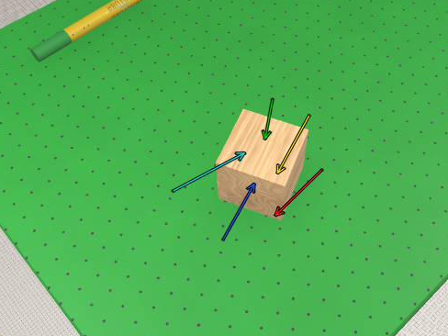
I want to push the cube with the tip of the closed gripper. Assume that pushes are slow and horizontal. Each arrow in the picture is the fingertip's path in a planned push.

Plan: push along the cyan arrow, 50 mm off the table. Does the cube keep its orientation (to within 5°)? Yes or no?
No
